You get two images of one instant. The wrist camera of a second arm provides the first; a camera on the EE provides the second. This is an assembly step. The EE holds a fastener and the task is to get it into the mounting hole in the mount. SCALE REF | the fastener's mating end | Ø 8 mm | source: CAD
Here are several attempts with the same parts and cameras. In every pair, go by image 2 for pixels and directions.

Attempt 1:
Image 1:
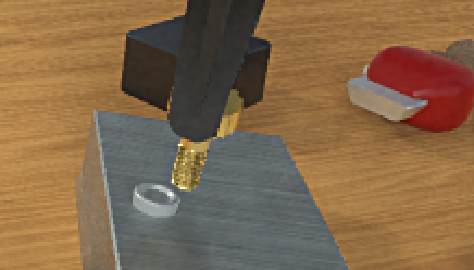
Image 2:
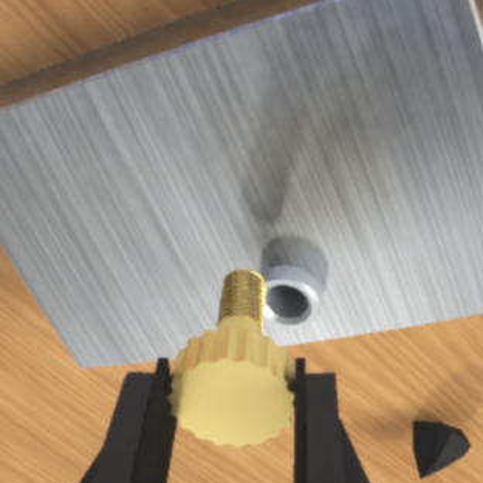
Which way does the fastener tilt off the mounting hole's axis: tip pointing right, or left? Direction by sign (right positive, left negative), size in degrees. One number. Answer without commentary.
-10

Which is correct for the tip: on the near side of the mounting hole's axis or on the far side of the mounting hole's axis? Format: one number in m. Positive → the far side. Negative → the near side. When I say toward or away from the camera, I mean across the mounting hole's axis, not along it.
-0.0035
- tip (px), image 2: (244,284)

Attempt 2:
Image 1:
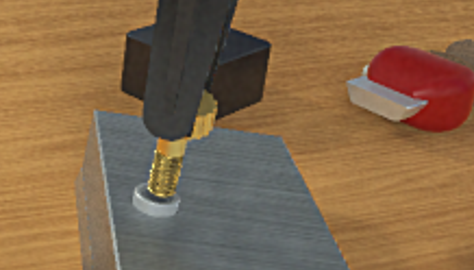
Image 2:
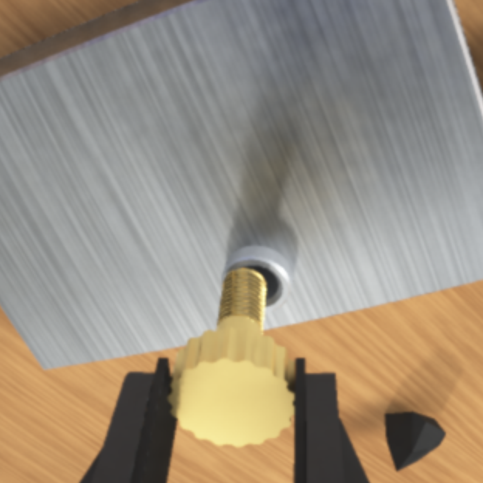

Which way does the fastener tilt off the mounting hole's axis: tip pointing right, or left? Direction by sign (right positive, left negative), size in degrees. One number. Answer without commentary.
-6

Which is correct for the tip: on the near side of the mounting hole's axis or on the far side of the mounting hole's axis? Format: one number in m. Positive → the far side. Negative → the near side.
-0.0001
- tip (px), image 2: (244,284)

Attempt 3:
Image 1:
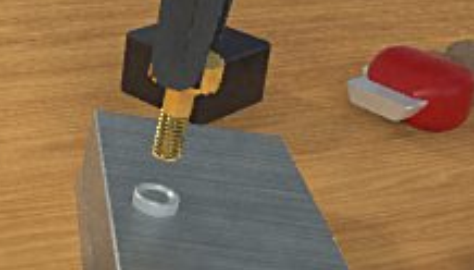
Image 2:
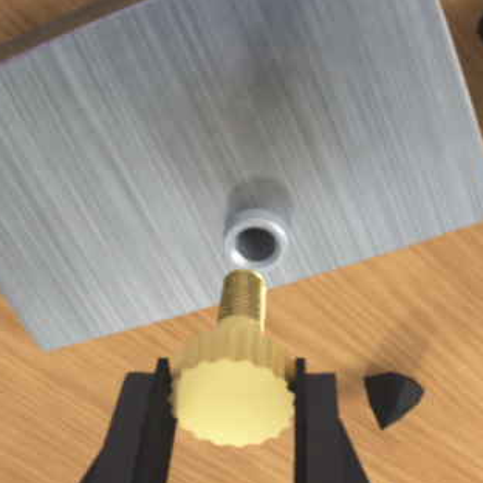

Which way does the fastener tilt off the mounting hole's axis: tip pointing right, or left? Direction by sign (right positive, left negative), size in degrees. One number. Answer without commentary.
0

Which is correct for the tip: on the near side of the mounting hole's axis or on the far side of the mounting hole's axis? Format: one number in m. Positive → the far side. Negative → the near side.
0.0005
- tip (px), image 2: (244,284)

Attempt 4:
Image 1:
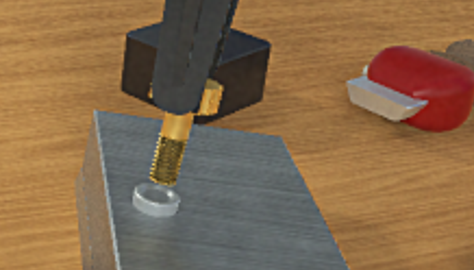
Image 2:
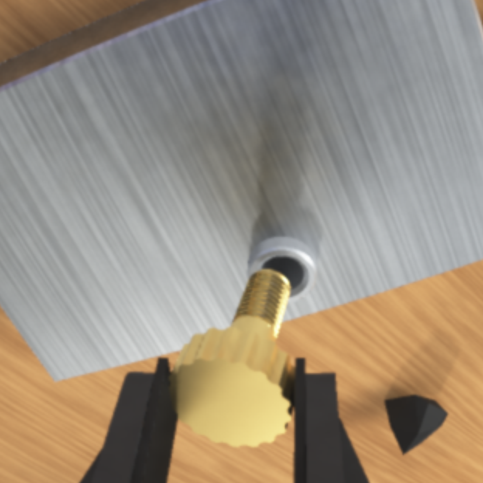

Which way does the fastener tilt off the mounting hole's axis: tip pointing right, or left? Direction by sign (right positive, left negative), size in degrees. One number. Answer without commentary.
10

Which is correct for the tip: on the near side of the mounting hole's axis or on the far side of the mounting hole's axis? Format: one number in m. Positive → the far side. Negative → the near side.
-0.0002
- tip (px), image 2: (269,286)

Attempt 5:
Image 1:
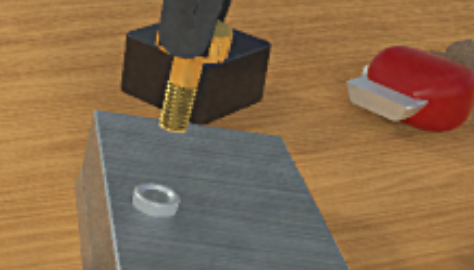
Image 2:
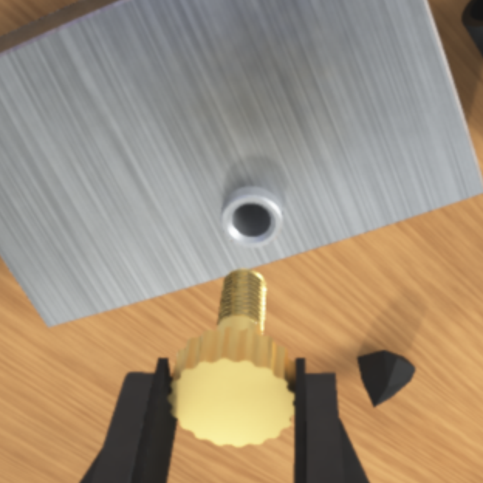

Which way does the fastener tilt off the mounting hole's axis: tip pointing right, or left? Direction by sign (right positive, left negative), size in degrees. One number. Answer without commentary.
0

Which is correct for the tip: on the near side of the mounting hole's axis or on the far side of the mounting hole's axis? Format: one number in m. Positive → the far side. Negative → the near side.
0.0000
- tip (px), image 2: (244,284)

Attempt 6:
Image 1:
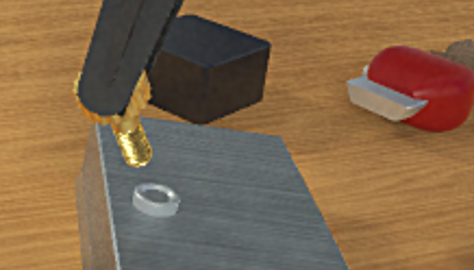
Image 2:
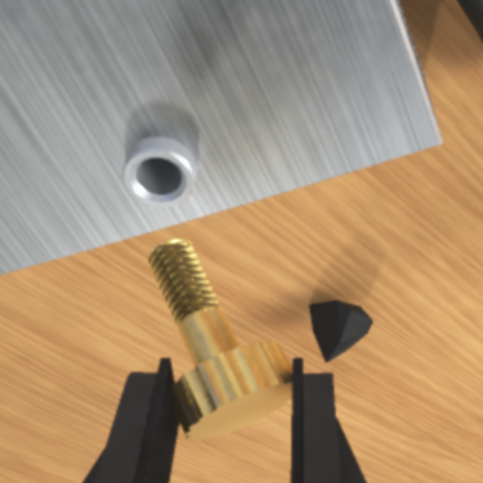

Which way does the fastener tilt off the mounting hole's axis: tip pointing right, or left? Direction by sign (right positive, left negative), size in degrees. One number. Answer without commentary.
-31

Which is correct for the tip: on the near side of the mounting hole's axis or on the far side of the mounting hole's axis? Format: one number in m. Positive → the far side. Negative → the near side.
0.0059
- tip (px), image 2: (168,250)
